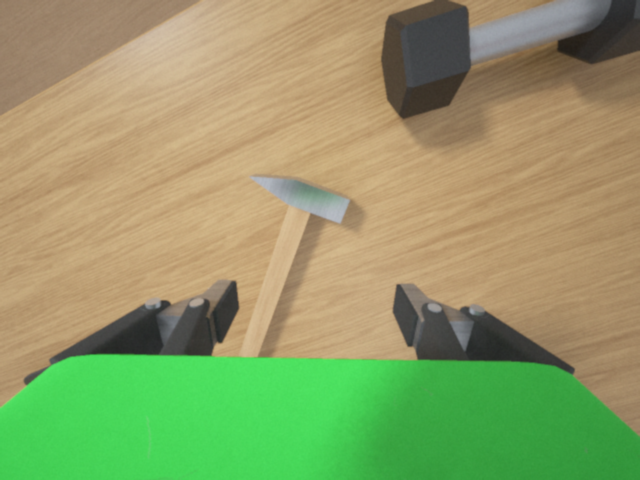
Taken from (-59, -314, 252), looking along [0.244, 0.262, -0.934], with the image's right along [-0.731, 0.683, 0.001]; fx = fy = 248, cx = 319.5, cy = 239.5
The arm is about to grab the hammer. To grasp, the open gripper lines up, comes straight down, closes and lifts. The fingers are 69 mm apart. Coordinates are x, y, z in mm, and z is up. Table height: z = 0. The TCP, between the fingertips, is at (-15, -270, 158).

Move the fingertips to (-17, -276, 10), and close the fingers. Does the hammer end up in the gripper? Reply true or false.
true
